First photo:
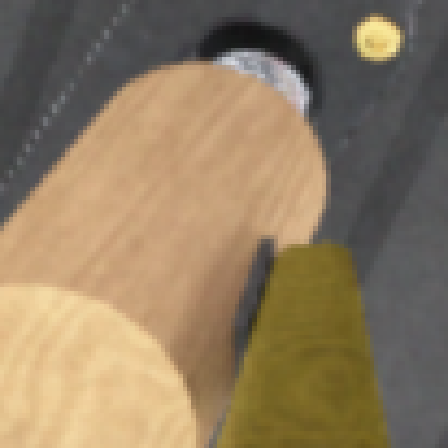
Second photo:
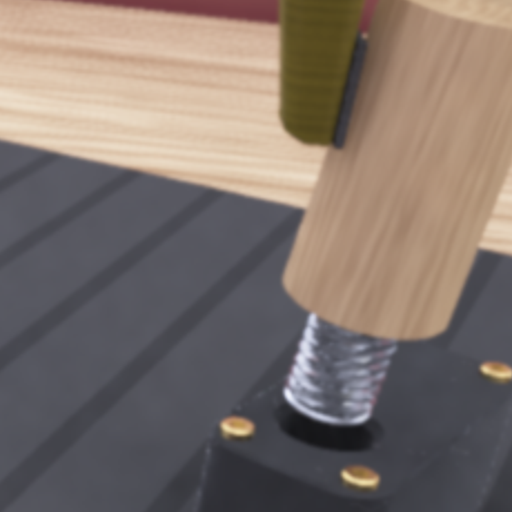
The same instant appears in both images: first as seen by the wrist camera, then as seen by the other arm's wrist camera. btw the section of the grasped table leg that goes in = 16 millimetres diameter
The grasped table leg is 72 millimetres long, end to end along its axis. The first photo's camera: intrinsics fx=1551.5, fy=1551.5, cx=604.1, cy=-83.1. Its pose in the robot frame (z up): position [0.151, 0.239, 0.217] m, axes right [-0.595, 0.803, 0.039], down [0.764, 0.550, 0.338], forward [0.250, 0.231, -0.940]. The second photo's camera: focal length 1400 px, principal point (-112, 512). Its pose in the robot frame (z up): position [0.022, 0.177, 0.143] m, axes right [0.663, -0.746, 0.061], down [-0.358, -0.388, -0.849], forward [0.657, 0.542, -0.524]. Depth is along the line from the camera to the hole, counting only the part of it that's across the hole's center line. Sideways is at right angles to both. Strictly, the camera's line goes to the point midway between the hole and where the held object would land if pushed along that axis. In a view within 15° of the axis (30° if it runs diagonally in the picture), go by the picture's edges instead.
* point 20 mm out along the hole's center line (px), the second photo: (354, 323)
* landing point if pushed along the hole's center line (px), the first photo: (257, 93)
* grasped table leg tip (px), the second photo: (326, 403)
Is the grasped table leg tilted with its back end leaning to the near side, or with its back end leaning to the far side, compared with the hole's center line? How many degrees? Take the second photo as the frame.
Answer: 3 degrees to the near side
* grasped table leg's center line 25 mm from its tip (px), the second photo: (371, 280)
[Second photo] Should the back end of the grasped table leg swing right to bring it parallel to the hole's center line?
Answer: no
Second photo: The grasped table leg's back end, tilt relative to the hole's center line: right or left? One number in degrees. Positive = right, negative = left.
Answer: 5
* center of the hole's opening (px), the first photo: (249, 84)
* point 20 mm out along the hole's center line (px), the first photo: (220, 156)
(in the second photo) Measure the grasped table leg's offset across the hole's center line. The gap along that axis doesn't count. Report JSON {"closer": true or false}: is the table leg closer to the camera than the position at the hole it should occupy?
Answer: {"closer": false}
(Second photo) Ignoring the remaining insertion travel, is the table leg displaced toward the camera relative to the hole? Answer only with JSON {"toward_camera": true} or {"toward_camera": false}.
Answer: {"toward_camera": false}
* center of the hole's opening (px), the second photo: (328, 425)
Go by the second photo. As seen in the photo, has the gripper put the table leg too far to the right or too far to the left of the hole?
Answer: It has put it too far to the left.
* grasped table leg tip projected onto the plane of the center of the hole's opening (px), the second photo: (321, 420)
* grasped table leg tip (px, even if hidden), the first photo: (253, 105)
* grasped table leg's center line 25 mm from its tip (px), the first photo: (198, 188)
